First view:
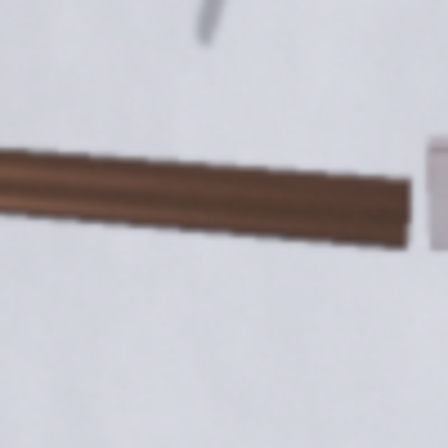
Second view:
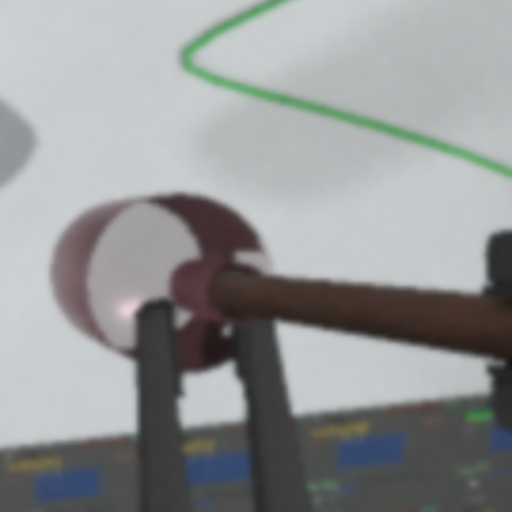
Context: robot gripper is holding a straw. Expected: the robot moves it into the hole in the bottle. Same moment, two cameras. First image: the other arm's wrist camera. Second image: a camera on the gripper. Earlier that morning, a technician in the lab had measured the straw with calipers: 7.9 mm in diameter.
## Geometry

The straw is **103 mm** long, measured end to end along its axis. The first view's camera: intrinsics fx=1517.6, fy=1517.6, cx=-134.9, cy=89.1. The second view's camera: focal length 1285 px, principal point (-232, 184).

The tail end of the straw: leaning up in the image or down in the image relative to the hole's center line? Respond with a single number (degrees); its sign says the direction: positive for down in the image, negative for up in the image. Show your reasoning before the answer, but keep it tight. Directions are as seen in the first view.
Tip at (409, 214)
30 mm back along its center line: (125, 191)
If it were straight, that would be at (125, 214)
The difference has a component of 23.4 px up in the image
At about 8.95 px/mm, that's 23.4 / 8.95 = 2.6 mm
Its tail end leans asin(2.6 / 30) = 5° that way, so its tip points down in the image
Answer: -5

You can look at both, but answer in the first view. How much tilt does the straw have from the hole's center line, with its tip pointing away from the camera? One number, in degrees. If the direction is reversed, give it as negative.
1
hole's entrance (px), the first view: (429, 194)
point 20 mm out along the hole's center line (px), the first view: (234, 194)
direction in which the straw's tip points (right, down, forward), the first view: [0.96, 0.06, -0.29]
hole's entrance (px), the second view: (238, 293)
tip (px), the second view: (228, 292)
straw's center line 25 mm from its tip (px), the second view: (283, 299)
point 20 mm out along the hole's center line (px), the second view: (271, 299)
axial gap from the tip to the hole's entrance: 2.0 mm
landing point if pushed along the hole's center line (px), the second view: (225, 291)
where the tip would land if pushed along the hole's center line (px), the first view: (429, 214)

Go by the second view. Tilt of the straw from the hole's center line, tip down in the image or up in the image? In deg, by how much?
1° down
